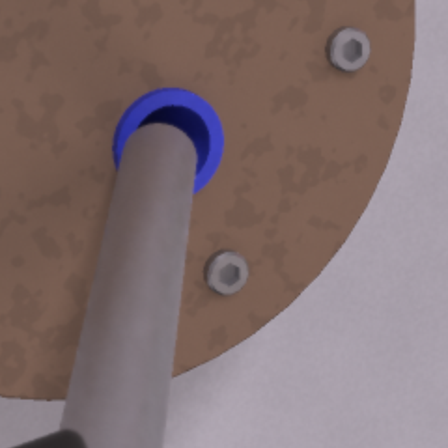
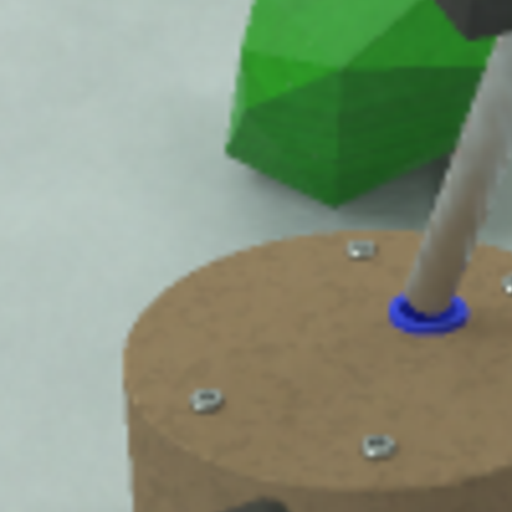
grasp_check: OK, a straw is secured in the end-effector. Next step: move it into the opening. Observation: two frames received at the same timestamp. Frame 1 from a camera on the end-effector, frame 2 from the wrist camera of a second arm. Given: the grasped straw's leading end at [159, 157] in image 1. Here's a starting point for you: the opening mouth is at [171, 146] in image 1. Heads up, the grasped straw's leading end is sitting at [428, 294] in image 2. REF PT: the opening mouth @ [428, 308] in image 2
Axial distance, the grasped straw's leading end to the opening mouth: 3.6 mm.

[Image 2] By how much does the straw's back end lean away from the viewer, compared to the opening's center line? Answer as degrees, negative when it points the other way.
-25
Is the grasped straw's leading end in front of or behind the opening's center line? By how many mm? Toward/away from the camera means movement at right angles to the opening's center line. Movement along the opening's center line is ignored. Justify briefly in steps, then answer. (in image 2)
Image 2: tip at [428, 294], opening at [428, 308]
Image 1: tip at [159, 157], opening at [171, 146]
Let g be the gap along the axis, d the offset away from image 2's camera, and s the offset to the right in image 2
s ≈ 0.1 mm
In image 2 it looks 1.8 mm out along the axis: 0.87 g + 0.5 d = 1.8
In image 1 it looks -0.4 mm out along the axis: 0.45 g + 0.78 d + 0.42 s = -0.4
Solving: g = 3.6 mm, d = -2.6 mm
Answer: in front, 2.6 mm
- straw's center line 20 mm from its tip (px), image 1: [139, 273]
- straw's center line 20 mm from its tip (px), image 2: [464, 202]
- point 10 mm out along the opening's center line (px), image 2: [427, 241]
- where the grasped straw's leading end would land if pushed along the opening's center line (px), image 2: [429, 318]
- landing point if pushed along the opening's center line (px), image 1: [143, 147]
